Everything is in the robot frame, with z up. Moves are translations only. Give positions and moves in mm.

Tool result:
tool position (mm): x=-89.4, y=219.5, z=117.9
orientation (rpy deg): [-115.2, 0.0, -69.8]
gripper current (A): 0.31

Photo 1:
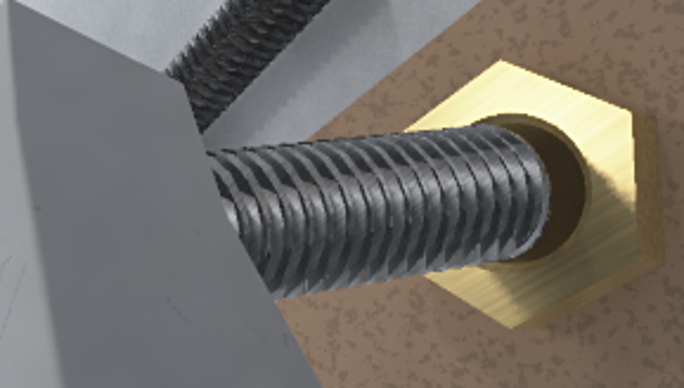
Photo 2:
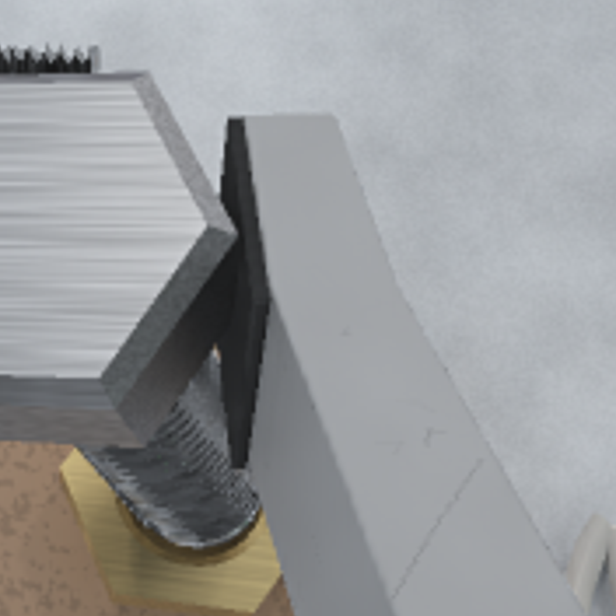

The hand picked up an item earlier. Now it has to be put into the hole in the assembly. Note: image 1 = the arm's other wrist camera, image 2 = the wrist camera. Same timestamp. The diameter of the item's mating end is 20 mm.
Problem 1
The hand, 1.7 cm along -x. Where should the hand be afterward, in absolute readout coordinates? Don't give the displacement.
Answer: x=-106.4, y=219.5, z=117.9
